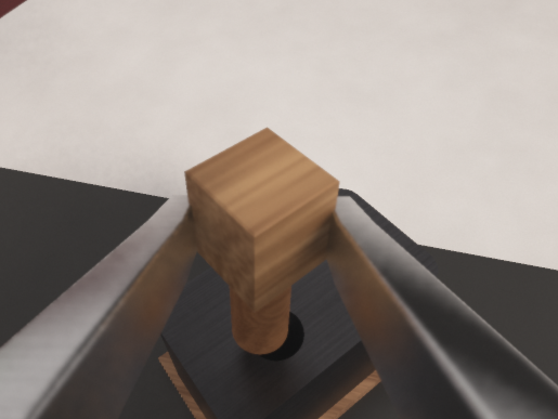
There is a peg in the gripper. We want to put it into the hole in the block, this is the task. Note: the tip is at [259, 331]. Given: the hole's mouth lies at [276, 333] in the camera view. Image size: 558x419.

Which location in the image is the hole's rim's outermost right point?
[303, 330]
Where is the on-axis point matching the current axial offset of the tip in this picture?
[275, 320]
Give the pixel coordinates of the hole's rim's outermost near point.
[279, 360]
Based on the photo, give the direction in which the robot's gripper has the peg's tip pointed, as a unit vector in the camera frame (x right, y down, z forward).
[0.00, 0.73, 0.69]
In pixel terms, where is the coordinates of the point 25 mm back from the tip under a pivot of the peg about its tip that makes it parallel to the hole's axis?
[253, 288]
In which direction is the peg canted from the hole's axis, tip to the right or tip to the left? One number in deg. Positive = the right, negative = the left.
-4
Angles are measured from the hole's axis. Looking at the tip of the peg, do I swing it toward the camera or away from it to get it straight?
Away
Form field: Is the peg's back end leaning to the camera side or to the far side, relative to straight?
The back end leans 2° to the far side.
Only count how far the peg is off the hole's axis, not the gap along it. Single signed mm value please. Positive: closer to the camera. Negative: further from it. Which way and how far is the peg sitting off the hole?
3.0
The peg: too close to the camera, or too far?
Too close
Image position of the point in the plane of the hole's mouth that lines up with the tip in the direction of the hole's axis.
[261, 344]
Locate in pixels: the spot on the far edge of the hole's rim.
[273, 308]
